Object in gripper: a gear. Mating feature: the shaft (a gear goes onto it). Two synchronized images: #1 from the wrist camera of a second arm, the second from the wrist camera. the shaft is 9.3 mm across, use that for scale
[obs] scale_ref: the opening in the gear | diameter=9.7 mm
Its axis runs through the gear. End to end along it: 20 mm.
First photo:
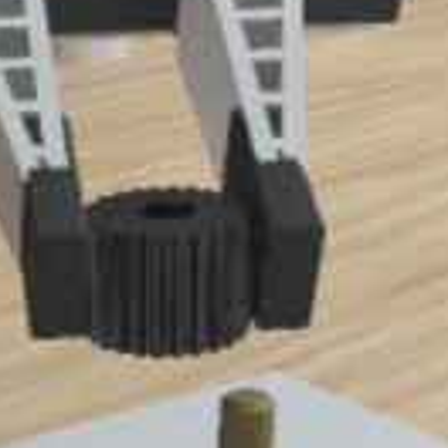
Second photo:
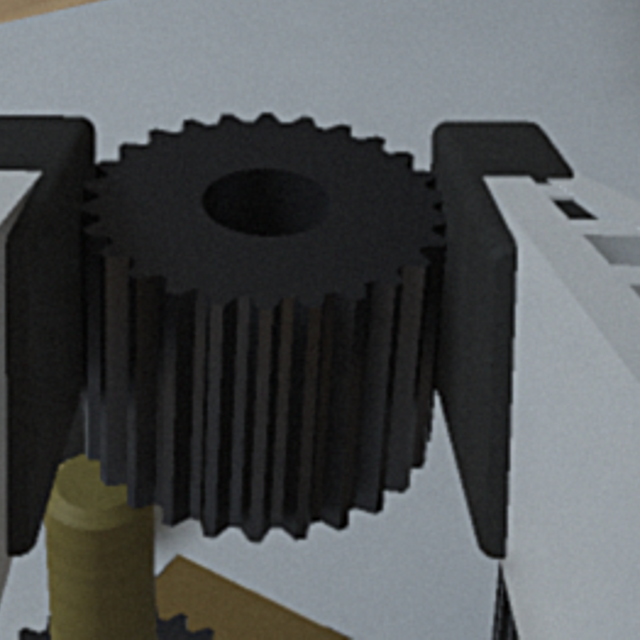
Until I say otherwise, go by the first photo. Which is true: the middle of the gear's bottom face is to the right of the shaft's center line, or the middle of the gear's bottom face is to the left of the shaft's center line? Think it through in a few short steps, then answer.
Lower end at (165, 328), shaft at (247, 395)
Gap along the axis ≈ 10.6 mm
Pushed straight on, it lands at (163, 388)
Its miss has a component of 84.5 px to the left
Scale that way ≈ 6.07 px/mm
Offset = 84.5 / 6.07 = 13.9 mm
=> left
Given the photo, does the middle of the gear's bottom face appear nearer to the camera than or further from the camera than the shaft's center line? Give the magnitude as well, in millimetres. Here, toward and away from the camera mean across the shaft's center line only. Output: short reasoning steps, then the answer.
The first photo: lower end at (165, 328), shaft at (247, 395)
The second photo: lower end at (256, 419), shaft at (98, 480)
Let g be the gap along the axis, d the offset away from the first photo's camera, and s the offset to the right in the first photo
s ≈ -13.9 mm
In the first photo it looks 10.6 mm out along the axis: 0.93 g + 0.36 d + 0.01 s = 10.6
In the second photo it looks 3.7 mm out along the axis: 0.74 g - 0.64 d + 0.2 s = 3.7
Solving: g = 10.7 mm, d = 2.2 mm
=> further, 2.2 mm
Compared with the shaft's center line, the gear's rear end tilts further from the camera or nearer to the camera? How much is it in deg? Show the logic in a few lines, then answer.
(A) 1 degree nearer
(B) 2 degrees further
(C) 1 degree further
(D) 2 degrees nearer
If it were straight, the gear would be seen about 71° from end-on
It's seen about 69° from end-on
Its rear end leans 71 - 69 = 2° nearer to the camera, so its lower end points further from the camera
=> D
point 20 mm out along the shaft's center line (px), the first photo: (253, 279)
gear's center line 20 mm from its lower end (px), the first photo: (165, 211)
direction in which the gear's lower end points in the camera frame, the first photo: [0.05, 0.88, 0.47]
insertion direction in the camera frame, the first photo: [0.03, 0.89, 0.45]
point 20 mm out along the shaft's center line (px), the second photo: (90, 284)
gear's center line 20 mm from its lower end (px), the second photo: (266, 203)
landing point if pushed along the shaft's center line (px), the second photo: (255, 521)
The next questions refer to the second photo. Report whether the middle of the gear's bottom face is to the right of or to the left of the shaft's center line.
right
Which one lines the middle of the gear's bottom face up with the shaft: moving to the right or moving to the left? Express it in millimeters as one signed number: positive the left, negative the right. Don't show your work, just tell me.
12.9
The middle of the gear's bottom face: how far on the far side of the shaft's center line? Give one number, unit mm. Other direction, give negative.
-5.6
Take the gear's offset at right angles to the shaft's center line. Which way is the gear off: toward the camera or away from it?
Toward the camera, 5.6 mm.
